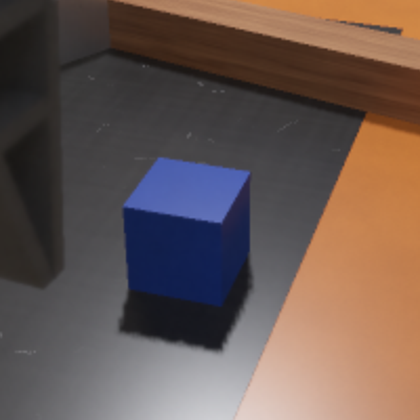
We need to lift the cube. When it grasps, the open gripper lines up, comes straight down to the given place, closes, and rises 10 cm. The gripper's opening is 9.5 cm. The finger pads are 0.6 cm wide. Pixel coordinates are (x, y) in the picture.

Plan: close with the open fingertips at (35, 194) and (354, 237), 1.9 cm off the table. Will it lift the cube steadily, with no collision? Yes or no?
Yes
